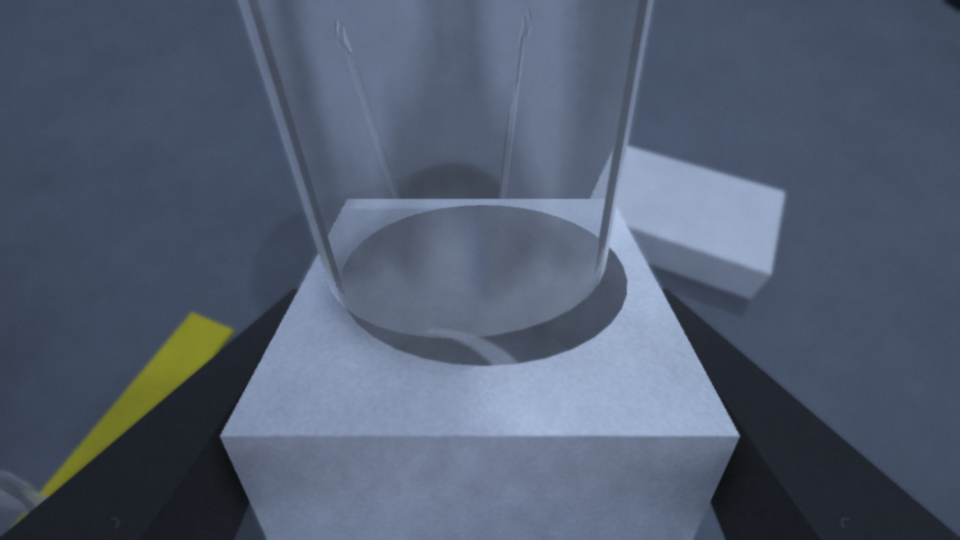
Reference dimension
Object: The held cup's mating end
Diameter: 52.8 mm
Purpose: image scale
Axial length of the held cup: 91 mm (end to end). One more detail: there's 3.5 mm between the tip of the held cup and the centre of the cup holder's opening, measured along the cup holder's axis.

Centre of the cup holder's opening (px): (483, 266)
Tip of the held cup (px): (466, 250)
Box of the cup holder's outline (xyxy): [340, 205, 626, 364]
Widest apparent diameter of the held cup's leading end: 278 px
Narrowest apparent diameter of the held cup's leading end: 140 px
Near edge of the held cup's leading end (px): (464, 337)
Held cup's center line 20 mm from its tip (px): (459, 149)
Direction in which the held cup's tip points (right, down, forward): [0.04, 0.85, 0.52]
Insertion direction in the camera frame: [0.00, 0.84, 0.55]
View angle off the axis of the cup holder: 57 degrees
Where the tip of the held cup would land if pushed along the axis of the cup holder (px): (466, 265)
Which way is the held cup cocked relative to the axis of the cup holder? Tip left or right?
Right
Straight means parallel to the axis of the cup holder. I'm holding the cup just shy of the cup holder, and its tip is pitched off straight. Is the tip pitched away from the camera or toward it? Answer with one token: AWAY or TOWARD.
TOWARD
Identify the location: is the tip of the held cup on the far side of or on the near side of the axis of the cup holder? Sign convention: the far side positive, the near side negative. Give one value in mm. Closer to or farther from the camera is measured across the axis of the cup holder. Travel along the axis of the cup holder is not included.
0.2
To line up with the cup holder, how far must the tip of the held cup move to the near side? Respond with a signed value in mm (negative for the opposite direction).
0.2
